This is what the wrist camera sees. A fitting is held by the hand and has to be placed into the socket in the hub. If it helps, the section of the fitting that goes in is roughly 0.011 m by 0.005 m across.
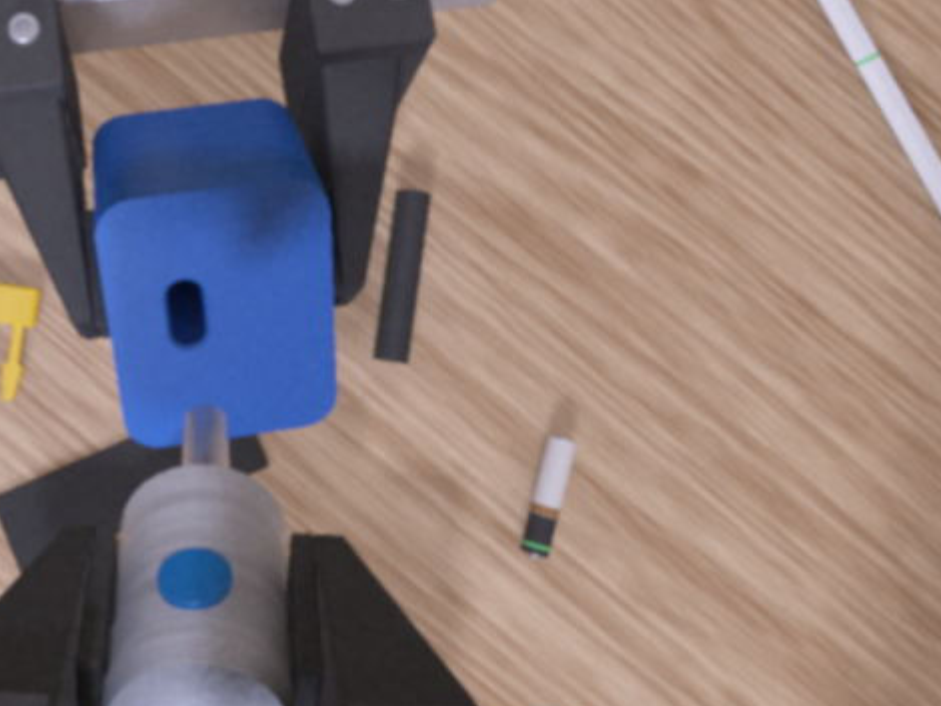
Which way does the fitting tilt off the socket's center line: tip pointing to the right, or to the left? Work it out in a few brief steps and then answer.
Tip at (207,438)
30 mm back along its center line: (200,634)
If it were straight, that would be at (238,632)
The difference has a component of 38.4 px to the left
At about 10.13 px/mm, that's 38.4 / 10.13 = 3.8 mm
Its back end leans asin(3.8 / 30) = 7° that way, so its tip points to the right
=> right
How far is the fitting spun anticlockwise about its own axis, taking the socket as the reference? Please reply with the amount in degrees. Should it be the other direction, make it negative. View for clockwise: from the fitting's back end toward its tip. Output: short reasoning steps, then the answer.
Across its tip, its midline runs from (187,438) to (226,437)
Matched to the socket, that would run from (187,439) to (226,437)
So it's rolled about 2° clockwise
=> -2
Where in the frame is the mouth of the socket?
(187,314)
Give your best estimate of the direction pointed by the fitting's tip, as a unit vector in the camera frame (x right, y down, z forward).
[0.02, -0.49, 0.87]
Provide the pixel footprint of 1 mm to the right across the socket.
7.0
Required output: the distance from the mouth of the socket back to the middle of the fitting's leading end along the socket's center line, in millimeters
27.4 mm
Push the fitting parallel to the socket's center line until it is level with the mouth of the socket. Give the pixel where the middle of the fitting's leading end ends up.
(187,315)
